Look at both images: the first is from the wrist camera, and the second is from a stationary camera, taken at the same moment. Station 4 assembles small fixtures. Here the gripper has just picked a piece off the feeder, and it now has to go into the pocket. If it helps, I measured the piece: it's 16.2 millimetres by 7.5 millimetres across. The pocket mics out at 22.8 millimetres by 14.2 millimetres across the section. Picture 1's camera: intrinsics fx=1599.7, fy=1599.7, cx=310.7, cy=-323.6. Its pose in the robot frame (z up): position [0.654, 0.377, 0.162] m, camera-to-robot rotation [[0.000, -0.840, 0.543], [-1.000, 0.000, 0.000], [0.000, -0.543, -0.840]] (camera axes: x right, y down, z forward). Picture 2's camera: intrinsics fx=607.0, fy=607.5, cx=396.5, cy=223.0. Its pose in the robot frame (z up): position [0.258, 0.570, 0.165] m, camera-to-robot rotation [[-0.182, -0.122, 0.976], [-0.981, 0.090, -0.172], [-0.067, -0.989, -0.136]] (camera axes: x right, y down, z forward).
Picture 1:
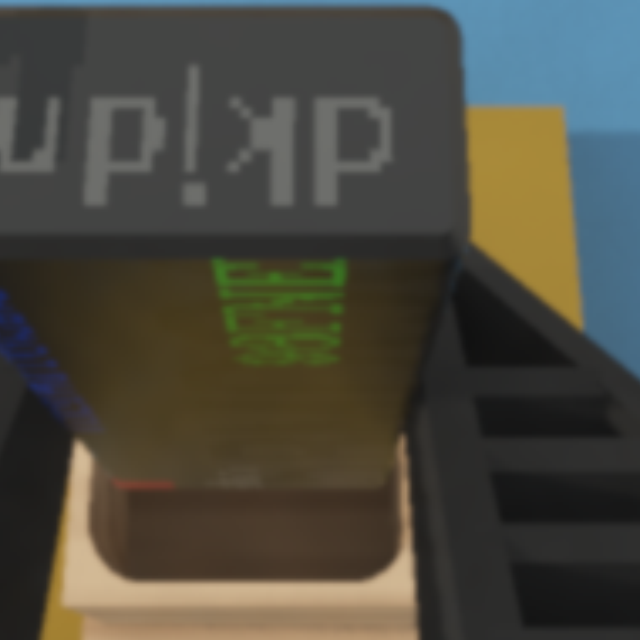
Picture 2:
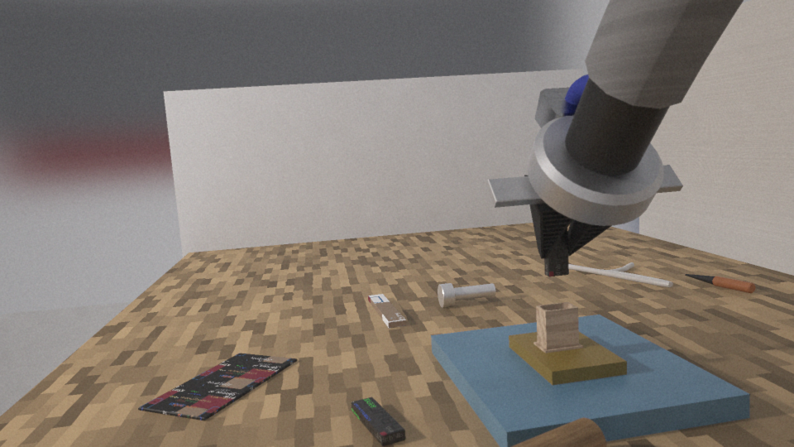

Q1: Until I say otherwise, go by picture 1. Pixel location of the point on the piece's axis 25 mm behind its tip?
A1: [234, 334]

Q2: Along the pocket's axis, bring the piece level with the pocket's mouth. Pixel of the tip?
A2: [262, 469]

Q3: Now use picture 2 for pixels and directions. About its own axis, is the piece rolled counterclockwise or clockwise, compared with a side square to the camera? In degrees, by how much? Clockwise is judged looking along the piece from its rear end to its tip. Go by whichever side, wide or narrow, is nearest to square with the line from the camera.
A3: 25° counterclockwise

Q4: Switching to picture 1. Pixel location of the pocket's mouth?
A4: [250, 469]

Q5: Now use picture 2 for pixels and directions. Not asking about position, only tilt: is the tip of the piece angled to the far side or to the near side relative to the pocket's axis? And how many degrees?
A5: 0°

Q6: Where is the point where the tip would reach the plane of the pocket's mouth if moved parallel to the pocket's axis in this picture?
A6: [557, 306]

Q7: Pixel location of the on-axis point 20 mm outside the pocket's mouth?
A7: [555, 280]

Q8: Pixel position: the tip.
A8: [556, 274]

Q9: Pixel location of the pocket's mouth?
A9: [556, 306]

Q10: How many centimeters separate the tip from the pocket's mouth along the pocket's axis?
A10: 2.40 cm

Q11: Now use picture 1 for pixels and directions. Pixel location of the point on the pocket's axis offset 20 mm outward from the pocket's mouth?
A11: [239, 428]

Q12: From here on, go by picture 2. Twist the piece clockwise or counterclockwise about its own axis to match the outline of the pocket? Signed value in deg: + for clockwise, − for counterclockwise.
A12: 0

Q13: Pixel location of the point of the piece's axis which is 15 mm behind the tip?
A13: [556, 254]

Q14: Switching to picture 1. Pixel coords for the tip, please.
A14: [251, 417]
